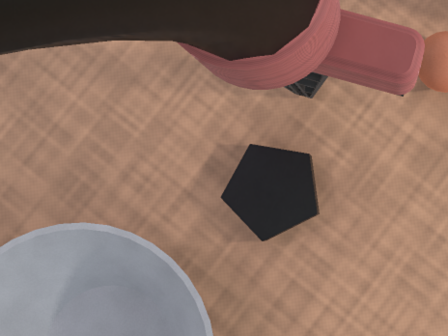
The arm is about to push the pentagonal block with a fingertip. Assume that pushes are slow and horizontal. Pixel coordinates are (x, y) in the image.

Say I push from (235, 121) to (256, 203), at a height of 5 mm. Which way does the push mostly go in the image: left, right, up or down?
down

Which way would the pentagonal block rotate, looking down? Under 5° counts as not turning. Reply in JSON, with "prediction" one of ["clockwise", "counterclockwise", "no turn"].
{"prediction": "counterclockwise"}
